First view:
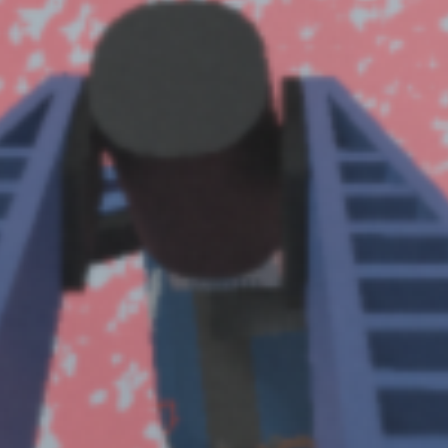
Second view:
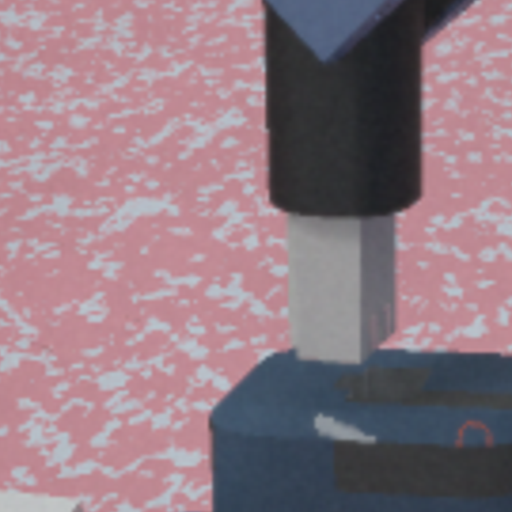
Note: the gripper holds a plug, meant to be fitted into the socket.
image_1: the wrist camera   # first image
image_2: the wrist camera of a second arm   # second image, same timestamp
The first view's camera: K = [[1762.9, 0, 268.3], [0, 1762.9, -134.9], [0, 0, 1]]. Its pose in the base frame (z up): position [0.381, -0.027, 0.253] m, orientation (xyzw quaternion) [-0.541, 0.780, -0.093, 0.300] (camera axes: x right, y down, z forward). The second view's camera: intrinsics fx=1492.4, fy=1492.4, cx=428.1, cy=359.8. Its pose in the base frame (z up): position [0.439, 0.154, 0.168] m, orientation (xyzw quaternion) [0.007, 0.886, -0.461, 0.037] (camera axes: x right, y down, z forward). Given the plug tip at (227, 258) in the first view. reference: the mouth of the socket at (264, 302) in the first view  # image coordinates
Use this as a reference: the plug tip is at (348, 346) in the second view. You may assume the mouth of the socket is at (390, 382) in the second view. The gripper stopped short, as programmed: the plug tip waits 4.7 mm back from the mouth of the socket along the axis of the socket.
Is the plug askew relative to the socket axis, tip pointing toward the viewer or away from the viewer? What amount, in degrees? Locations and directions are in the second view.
3° away

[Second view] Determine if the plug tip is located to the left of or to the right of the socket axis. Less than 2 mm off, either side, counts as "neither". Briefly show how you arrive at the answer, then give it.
Tip at (348, 346), socket at (390, 382)
Gap along the axis ≈ 4.7 mm
Pushed straight in, it lands at (349, 390)
Its miss has a component of 41.2 px to the left
Scale that way ≈ 9.58 px/mm
Offset = 41.2 / 9.58 = 4.3 mm
Final answer: Left

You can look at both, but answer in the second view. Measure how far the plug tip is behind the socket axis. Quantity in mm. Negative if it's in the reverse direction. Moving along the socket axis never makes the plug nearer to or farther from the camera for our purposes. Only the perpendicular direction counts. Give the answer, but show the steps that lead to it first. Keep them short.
The second view: tip at (348, 346), socket at (390, 382)
The first view: tip at (227, 258), socket at (264, 302)
Let g be the gap along the axis, d the offset away from the second view's camera, and s the offset to the right in the second view
s ≈ -4.3 mm
In the second view it looks 3.8 mm out along the axis: 0.96 g + 0.28 d = 3.8
In the first view it looks -3.6 mm across the axis (right is positive): 0.97 d + 0.24 s = -3.6
Solving: g = 4.7 mm, d = -2.6 mm
Final answer: -2.6

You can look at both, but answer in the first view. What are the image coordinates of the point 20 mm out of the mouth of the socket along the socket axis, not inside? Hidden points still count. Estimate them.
(259, 237)

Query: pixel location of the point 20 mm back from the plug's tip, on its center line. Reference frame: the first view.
(209, 192)

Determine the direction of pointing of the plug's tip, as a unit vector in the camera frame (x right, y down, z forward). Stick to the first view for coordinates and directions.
[0.07, 0.52, 0.85]

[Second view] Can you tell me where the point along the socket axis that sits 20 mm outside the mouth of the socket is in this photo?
(388, 194)

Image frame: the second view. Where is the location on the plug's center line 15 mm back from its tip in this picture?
(346, 202)

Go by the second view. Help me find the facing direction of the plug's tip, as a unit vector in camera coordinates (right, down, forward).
[0.00, 0.95, 0.31]

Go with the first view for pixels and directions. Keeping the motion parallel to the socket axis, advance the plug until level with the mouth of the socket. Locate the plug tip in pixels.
(229, 273)

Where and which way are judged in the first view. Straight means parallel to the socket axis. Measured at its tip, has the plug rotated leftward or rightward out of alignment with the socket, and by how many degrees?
Rightward, 3°

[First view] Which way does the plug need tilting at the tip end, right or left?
Left
